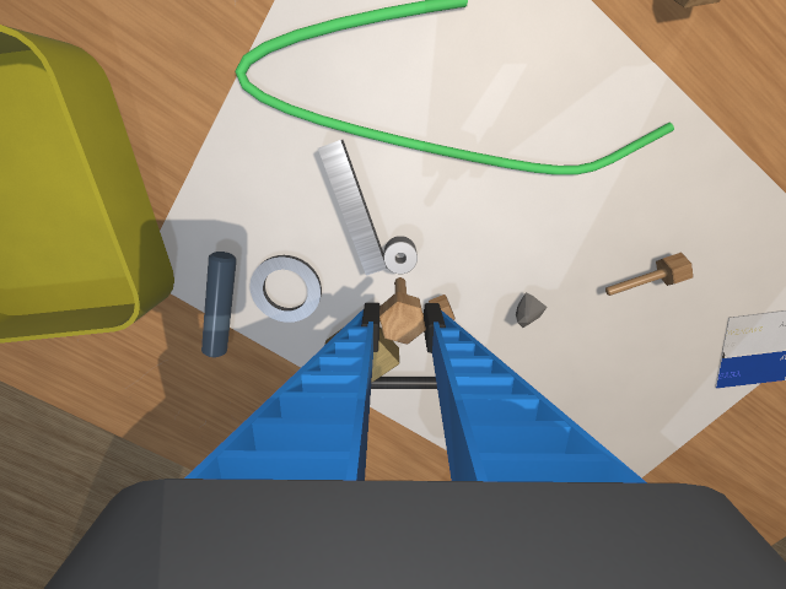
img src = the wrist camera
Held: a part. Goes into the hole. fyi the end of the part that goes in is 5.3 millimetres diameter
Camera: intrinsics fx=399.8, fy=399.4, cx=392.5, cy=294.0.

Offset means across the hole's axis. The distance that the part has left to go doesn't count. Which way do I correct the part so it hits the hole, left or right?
right
